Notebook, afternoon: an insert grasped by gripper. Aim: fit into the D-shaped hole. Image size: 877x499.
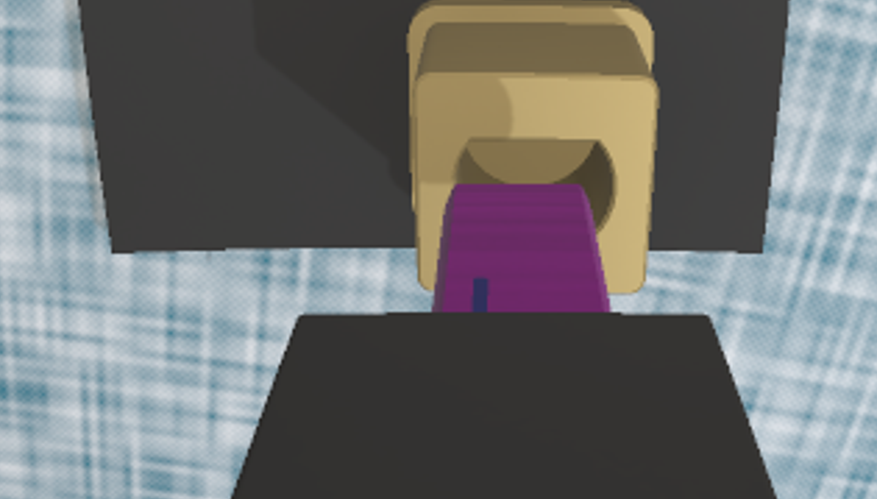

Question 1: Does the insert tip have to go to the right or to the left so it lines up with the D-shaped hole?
Right

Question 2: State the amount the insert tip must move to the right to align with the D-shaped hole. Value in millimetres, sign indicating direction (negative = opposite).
+1.8

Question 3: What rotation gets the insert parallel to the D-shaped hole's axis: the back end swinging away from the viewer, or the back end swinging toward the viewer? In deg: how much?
Away, 3°

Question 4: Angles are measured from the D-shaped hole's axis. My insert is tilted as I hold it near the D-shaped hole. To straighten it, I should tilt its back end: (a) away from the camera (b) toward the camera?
a

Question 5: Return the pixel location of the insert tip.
(517, 224)

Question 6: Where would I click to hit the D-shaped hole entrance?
(534, 188)

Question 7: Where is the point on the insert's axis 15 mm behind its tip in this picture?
(520, 287)

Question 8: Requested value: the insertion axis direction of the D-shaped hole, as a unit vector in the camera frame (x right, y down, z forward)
[0.00, -0.60, 0.80]

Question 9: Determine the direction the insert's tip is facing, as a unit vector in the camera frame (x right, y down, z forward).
[0.00, -0.56, 0.83]

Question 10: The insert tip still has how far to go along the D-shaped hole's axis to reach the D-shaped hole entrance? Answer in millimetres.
9.6 mm

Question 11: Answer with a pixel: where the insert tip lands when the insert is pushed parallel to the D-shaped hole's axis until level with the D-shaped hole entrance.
(516, 187)
